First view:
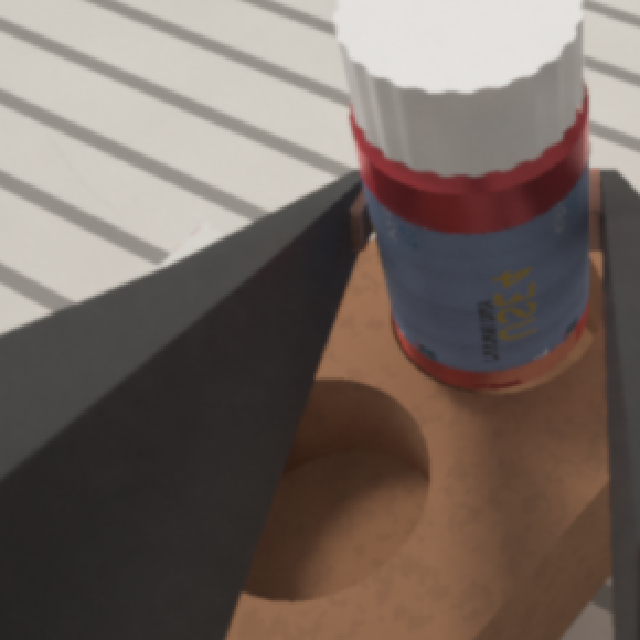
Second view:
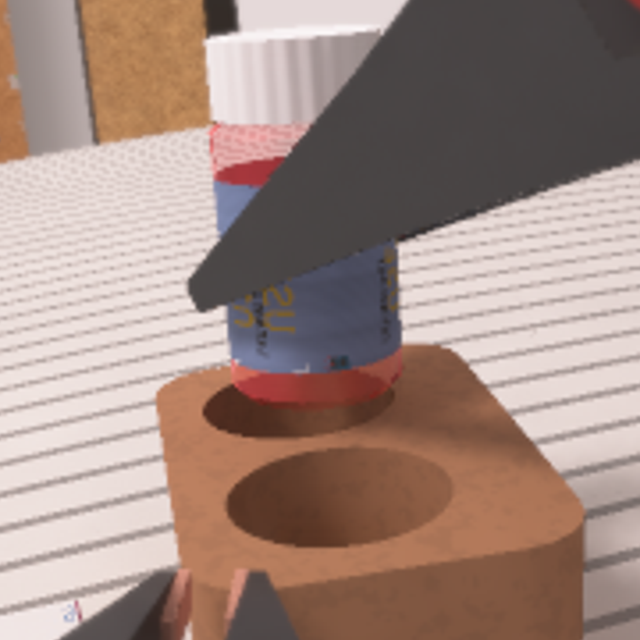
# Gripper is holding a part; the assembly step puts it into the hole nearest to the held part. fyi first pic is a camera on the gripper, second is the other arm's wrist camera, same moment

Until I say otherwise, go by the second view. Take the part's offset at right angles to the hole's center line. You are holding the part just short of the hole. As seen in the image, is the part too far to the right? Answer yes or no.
Yes
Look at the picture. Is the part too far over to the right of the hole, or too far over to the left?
right
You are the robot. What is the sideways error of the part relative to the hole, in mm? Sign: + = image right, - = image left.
+3 mm
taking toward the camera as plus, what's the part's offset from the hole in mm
+3 mm
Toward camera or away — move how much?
3 mm away from the camera.
